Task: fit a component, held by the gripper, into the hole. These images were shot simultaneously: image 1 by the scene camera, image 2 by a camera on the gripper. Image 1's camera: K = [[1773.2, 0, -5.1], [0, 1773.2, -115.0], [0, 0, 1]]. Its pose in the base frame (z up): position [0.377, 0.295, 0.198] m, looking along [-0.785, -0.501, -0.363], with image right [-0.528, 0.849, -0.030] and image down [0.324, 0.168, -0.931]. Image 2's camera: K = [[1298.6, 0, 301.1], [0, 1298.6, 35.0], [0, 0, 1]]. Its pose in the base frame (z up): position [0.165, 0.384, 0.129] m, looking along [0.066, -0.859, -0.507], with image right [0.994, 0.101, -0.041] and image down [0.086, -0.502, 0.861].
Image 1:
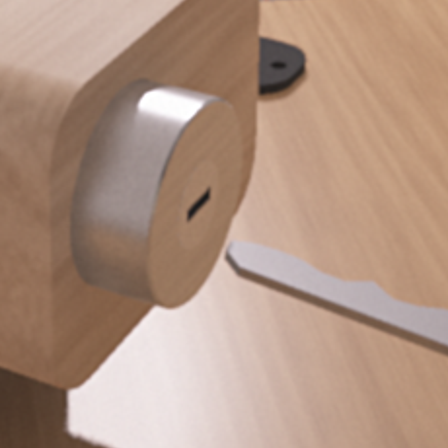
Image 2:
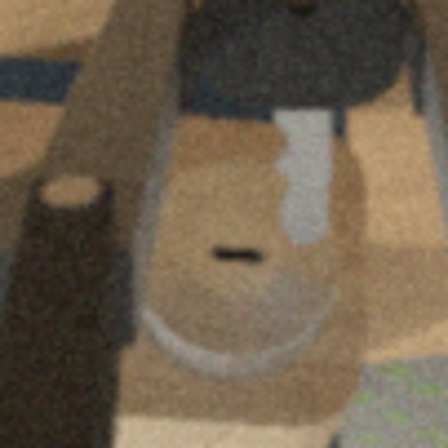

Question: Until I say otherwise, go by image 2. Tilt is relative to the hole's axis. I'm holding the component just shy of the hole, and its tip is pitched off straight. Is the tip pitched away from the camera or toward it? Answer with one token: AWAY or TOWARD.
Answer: TOWARD

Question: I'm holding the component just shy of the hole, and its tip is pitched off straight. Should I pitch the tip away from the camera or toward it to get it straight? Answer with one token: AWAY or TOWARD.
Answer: AWAY

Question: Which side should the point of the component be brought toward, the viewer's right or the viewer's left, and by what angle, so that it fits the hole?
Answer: The viewer's left, 7°

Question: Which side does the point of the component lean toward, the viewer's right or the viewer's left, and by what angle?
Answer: The viewer's right, 7°

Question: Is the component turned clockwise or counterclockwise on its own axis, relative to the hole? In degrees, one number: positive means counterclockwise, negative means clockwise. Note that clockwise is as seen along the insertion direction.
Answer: +1
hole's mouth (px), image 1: [198, 204]
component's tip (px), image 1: [227, 249]
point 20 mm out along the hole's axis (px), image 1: [326, 240]
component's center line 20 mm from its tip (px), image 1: [364, 300]
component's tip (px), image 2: [301, 238]
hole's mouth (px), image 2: [237, 255]
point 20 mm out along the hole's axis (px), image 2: [245, 203]
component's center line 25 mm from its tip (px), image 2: [301, 139]
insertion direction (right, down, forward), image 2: [-0.10, 0.50, 0.86]
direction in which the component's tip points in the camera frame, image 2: [0.00, 0.64, 0.77]
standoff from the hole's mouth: 9 mm
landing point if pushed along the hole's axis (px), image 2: [295, 260]
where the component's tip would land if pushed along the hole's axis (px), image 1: [171, 232]

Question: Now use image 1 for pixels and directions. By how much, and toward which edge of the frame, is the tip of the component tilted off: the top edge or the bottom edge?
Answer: 4° toward the top edge
